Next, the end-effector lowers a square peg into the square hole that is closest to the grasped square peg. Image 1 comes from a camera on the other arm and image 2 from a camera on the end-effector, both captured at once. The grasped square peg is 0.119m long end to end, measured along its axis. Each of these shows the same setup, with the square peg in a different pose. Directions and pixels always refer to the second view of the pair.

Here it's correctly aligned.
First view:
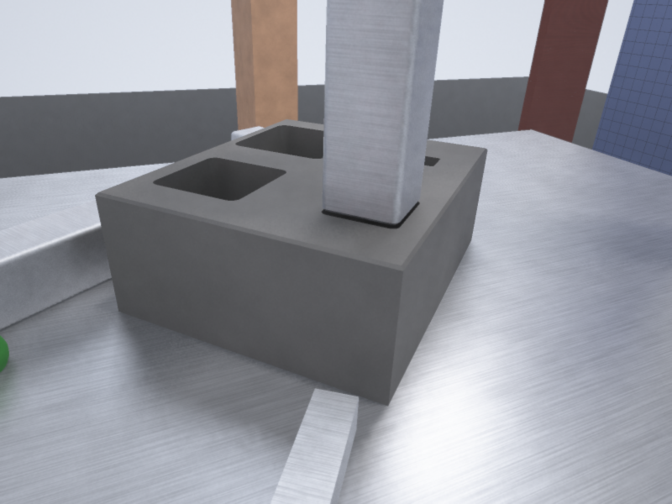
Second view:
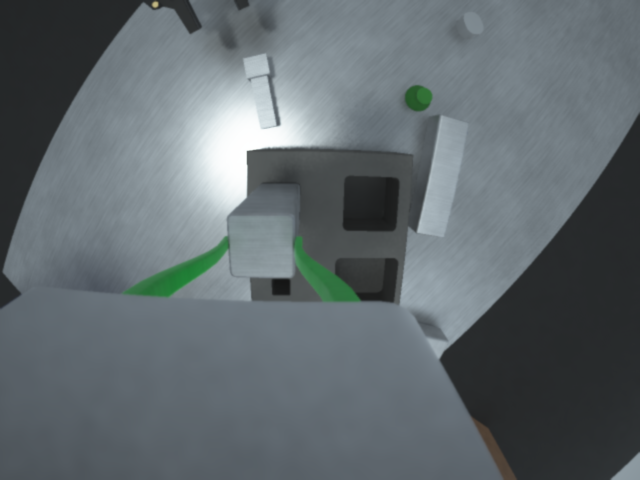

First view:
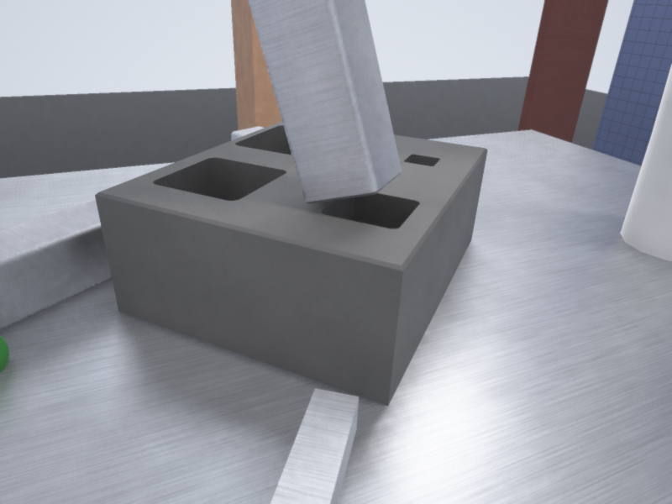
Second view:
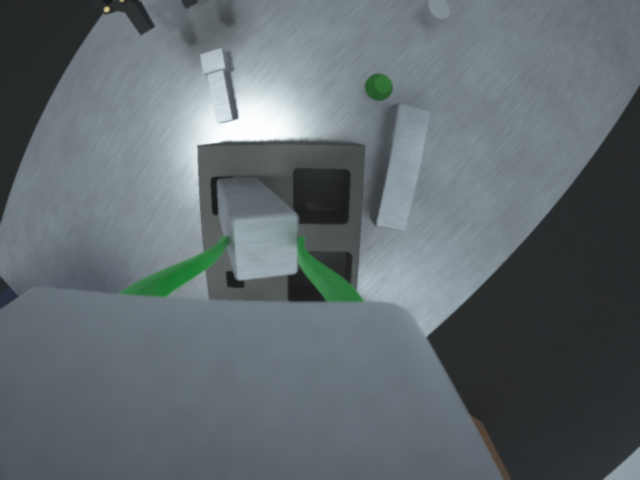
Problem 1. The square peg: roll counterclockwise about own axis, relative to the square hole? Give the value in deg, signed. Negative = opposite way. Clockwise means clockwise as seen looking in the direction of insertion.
0.0

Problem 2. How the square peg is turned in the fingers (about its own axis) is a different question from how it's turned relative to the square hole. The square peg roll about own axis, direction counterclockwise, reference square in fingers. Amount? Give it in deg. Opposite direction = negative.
-0.2

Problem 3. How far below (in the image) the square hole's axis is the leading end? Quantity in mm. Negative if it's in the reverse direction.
0

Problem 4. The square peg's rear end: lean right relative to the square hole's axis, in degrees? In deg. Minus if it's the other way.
18.6

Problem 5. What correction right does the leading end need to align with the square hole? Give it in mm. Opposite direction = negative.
-8
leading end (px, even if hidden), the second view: (237, 197)

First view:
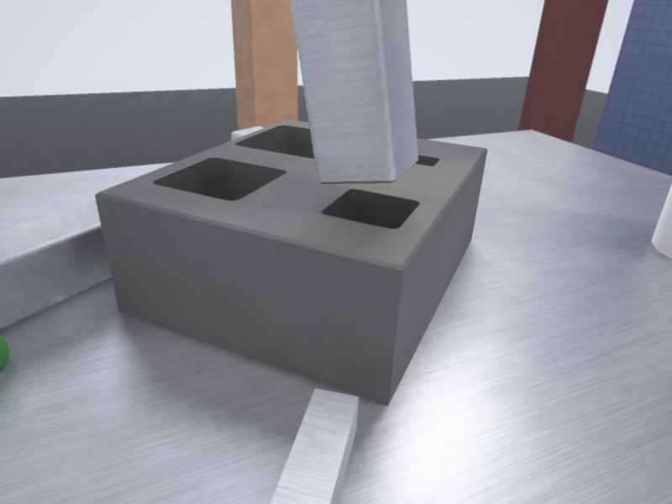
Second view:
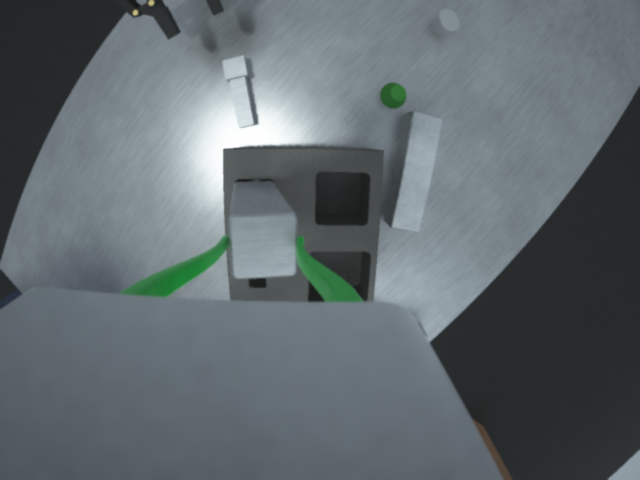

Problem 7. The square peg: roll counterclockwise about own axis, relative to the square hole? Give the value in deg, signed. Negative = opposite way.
0.0

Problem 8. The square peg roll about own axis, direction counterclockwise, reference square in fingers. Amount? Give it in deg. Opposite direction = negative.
-0.1

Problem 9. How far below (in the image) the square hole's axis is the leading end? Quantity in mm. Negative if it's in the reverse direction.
0

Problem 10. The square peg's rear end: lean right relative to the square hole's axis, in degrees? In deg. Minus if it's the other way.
10.9

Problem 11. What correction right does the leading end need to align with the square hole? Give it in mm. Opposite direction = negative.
-2
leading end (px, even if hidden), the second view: (254, 201)

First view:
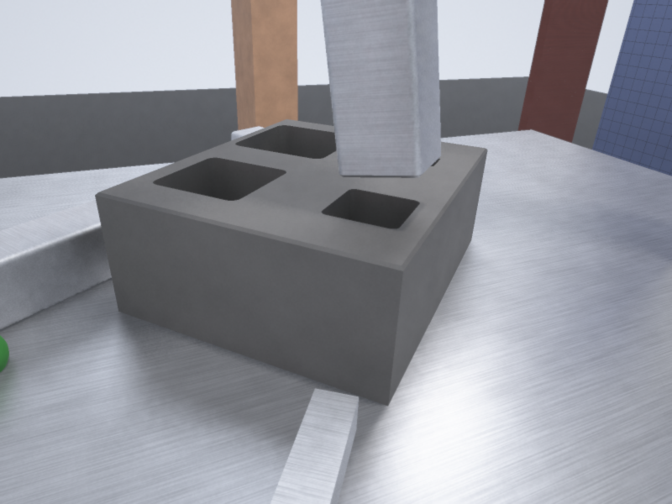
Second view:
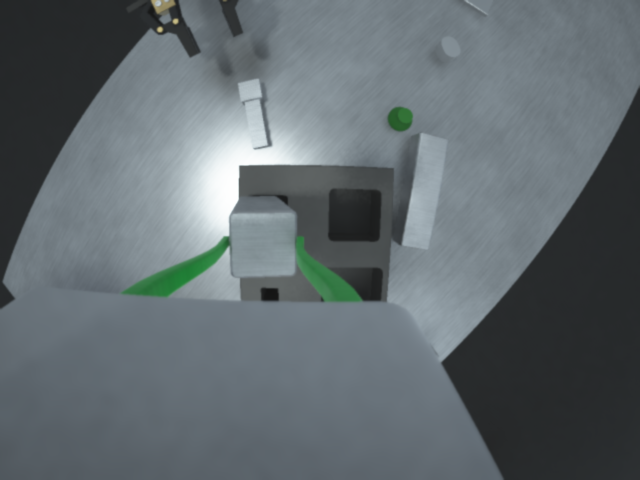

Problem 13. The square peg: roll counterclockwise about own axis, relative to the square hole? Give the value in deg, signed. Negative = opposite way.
0.2

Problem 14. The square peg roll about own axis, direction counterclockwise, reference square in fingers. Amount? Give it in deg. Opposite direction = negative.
-0.1

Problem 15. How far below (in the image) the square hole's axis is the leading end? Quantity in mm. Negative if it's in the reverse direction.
0

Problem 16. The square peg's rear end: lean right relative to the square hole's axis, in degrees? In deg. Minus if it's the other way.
9.3

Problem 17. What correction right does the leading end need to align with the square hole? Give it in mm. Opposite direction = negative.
7
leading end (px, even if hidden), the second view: (258, 216)

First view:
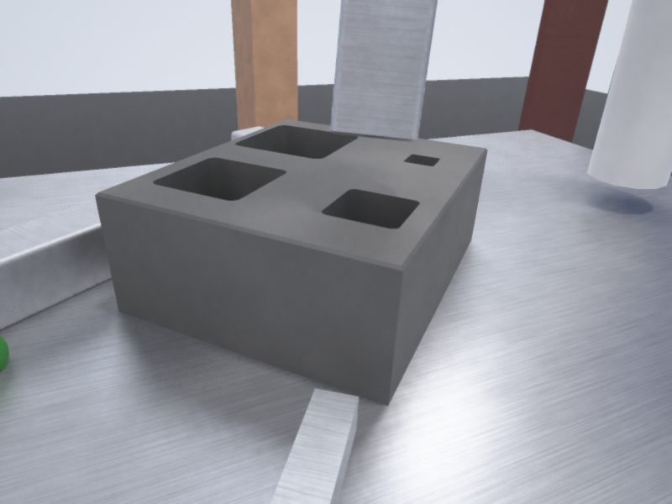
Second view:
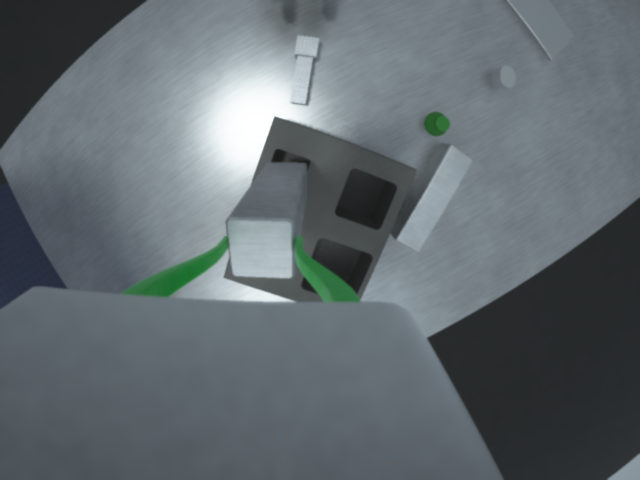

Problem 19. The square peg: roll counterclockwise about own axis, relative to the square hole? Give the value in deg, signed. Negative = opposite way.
18.8

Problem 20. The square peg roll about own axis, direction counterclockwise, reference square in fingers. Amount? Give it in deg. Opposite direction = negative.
0.2

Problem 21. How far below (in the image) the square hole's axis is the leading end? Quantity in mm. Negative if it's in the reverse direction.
5

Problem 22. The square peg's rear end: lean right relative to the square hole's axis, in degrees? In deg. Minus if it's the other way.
-2.7

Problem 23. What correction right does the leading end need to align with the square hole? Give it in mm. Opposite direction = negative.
-1
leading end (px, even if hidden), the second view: (286, 182)
